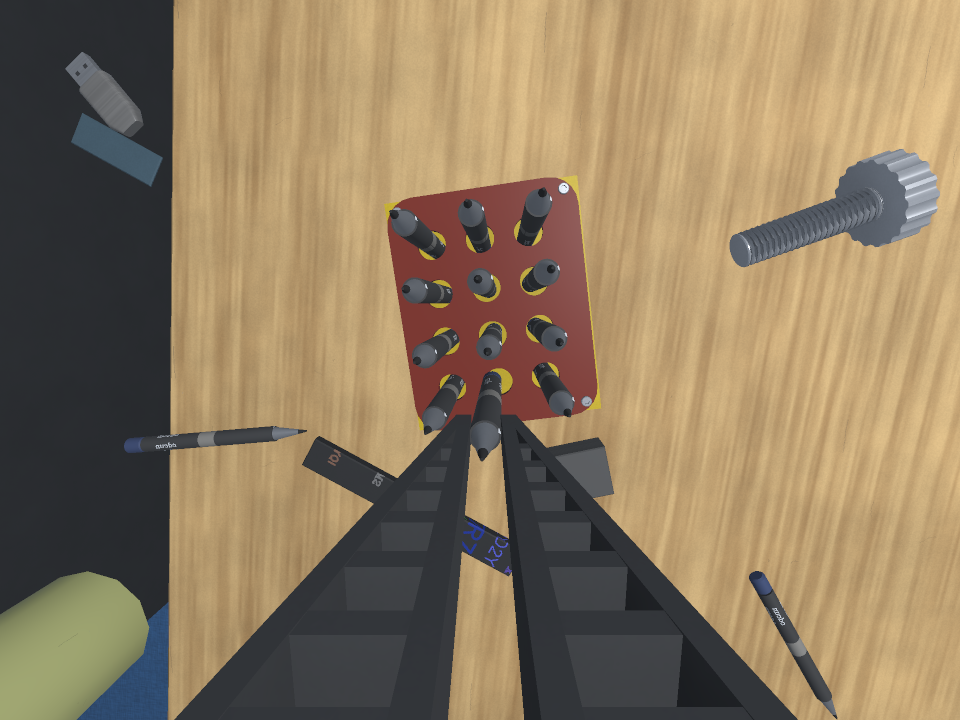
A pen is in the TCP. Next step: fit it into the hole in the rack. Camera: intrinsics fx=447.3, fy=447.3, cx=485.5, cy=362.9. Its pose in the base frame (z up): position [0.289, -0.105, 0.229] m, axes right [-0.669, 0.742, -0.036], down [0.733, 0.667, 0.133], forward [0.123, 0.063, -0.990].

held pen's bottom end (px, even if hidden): (492, 380)
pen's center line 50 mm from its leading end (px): (488, 407)
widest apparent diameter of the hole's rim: 28 px
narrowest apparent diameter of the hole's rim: 27 px
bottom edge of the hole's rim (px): (498, 395)
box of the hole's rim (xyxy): [484, 368, 512, 395]
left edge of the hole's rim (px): (484, 381)
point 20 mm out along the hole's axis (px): (498, 390)
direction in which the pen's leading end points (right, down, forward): [0.04, -0.13, 0.99]
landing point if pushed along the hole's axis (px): (492, 379)
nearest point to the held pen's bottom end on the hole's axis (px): (498, 383)

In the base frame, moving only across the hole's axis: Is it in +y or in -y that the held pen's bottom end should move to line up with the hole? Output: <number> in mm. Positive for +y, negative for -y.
2.9

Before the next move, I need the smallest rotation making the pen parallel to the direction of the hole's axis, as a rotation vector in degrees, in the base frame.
[0, 0, 0]

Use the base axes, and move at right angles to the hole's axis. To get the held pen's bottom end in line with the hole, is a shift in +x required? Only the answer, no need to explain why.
no

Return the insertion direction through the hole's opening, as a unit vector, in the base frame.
[0.00, 0.00, -1.00]

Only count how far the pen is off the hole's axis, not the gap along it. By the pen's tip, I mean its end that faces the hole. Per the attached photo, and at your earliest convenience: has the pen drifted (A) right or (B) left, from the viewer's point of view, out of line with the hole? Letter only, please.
B

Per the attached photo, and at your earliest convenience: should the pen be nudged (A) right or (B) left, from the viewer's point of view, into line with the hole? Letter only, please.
A

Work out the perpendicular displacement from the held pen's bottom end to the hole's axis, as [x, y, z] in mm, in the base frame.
[-0.9, 2.9, 0.0]

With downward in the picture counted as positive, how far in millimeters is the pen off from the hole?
-1.3 mm

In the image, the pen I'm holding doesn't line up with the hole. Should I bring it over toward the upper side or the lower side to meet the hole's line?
lower
